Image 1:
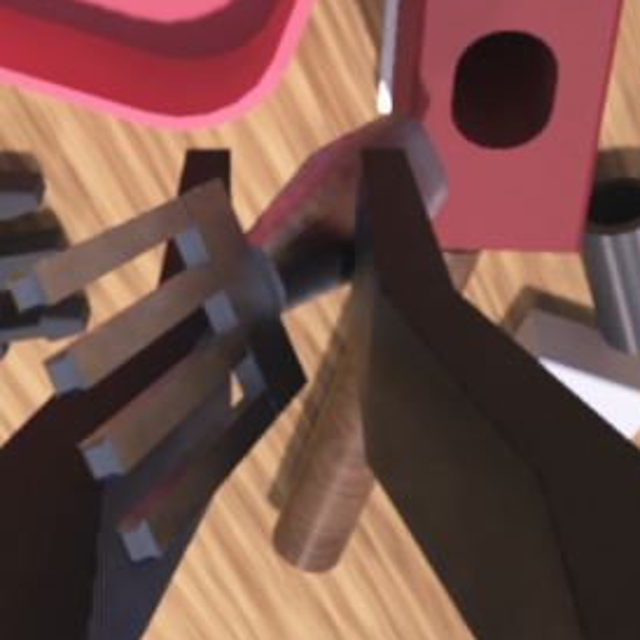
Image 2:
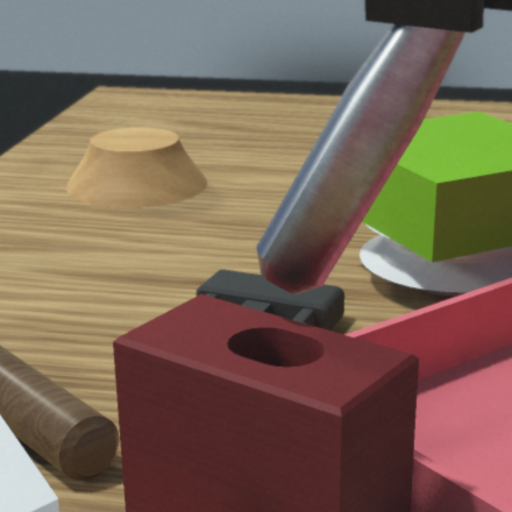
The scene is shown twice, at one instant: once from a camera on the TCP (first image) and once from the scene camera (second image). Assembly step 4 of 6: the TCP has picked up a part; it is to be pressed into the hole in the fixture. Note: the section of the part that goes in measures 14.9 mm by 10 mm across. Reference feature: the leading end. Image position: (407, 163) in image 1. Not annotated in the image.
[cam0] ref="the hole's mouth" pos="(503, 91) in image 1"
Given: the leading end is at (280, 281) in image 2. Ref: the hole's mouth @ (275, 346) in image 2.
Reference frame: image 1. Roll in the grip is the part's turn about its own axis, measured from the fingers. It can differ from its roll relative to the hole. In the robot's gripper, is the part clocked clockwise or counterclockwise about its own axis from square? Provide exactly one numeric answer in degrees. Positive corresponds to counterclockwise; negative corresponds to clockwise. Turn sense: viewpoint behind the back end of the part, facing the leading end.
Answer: 25

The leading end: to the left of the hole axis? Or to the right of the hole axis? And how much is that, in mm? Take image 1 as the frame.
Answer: 14 mm left

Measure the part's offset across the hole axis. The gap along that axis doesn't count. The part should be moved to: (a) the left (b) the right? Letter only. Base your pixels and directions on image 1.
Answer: b

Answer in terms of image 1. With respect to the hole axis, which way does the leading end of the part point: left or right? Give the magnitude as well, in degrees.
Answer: 8° right

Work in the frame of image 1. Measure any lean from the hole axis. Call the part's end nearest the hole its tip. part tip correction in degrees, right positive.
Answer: -8

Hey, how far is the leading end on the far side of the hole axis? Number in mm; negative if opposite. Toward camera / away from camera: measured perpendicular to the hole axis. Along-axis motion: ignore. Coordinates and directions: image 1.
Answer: 5

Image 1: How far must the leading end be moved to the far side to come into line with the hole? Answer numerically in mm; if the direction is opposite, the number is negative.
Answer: -5

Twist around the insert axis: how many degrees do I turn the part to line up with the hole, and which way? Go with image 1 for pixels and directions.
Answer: 29°, clockwise

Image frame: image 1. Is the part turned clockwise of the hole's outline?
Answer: No.

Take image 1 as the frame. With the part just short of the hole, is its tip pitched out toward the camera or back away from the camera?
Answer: Back away from the camera

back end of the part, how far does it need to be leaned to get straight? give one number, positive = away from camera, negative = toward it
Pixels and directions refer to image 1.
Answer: +27°
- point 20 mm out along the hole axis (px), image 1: (519, 173)
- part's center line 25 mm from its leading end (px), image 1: (373, 190)
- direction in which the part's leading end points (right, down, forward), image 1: [0.28, -0.14, 0.95]
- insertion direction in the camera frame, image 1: [0.07, -0.57, 0.82]
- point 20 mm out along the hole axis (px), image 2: (275, 244)
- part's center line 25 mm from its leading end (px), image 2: (344, 173)
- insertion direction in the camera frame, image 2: [0.01, 0.90, 0.45]
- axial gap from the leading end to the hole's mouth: 7 mm
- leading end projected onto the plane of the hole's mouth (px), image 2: (280, 313)
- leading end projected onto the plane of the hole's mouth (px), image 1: (405, 136)
